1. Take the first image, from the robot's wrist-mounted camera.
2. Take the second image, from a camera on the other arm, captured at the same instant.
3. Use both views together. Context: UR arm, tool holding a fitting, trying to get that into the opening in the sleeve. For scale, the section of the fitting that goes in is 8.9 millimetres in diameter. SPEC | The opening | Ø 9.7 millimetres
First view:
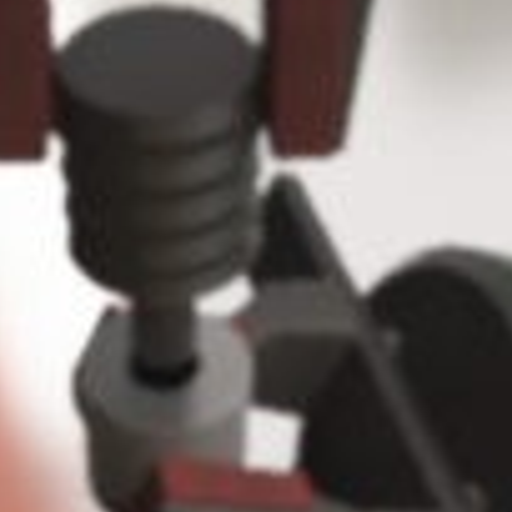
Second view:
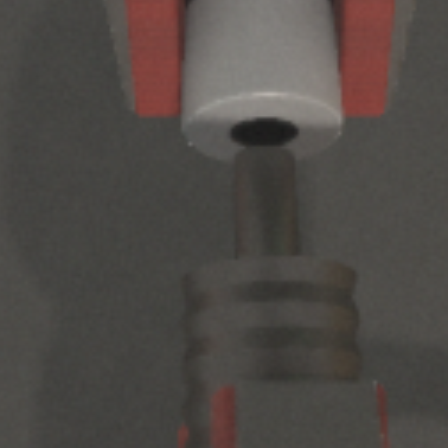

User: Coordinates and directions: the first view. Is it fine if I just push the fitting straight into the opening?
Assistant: Yes. It's lined up and straight, so push it straight in.
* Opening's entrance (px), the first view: (163, 364)
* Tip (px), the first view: (163, 342)
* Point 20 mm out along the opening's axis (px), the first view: (161, 252)
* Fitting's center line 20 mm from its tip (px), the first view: (160, 227)
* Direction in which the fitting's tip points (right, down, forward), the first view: [0.01, 0.83, 0.56]
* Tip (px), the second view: (263, 157)
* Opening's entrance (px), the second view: (263, 133)
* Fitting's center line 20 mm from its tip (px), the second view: (269, 293)
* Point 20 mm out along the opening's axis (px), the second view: (269, 266)
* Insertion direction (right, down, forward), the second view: [-0.04, -0.85, 0.53]
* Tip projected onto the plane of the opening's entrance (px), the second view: (262, 133)
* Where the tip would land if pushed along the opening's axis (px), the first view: (163, 363)
